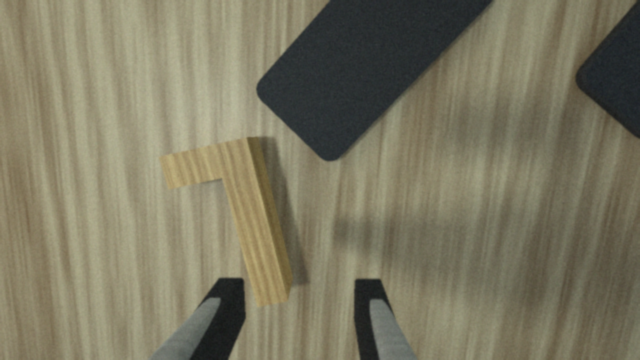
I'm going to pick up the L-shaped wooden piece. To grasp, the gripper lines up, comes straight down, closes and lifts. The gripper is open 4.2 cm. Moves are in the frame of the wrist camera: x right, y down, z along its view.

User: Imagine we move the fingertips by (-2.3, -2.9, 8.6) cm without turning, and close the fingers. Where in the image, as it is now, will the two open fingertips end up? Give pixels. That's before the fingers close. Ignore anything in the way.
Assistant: (243, 205) and (305, 205)

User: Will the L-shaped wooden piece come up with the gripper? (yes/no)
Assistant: no
